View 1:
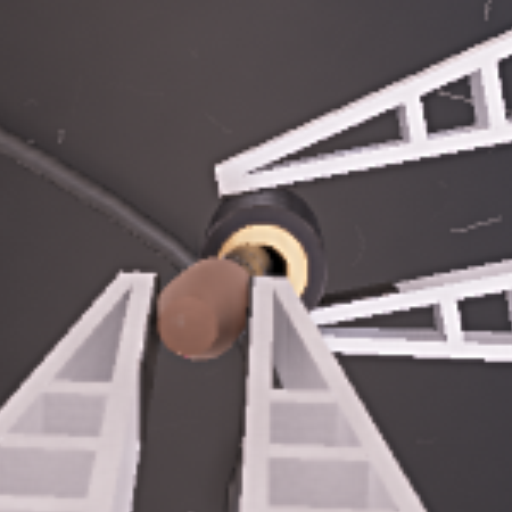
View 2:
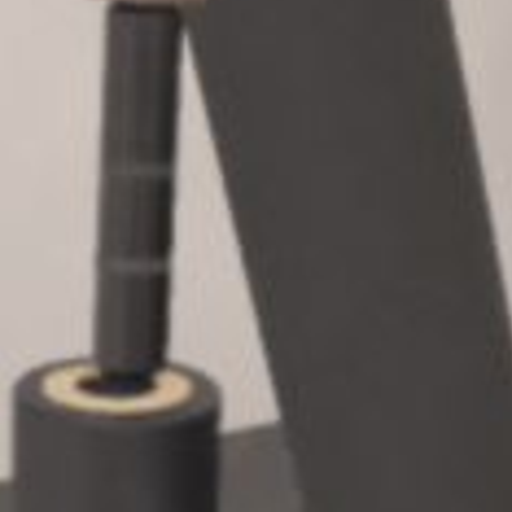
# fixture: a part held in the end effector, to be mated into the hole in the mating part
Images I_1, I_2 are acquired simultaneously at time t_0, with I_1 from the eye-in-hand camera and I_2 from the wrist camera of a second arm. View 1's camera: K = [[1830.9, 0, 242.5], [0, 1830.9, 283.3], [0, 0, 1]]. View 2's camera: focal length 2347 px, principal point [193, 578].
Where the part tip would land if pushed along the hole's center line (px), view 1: [248, 265]
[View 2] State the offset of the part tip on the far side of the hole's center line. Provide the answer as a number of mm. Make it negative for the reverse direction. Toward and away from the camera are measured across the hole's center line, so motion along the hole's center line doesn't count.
1.6
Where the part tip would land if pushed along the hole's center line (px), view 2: [129, 380]
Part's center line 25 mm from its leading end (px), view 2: [142, 63]
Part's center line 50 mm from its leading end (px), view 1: [188, 325]
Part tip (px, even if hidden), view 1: [248, 266]
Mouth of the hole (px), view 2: [116, 386]
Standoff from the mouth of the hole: 0.4 mm
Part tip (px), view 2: [129, 375]
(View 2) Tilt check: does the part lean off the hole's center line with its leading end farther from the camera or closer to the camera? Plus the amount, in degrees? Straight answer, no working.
Closer, 6.1°
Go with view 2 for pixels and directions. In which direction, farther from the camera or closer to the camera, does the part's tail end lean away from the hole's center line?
Farther
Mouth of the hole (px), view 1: [261, 270]
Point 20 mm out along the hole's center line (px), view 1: [260, 291]
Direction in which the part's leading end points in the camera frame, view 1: [0.13, -0.13, 0.98]
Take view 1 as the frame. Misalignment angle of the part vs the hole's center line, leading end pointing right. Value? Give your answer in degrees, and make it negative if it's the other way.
6.2
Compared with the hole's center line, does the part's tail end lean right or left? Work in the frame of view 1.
Left
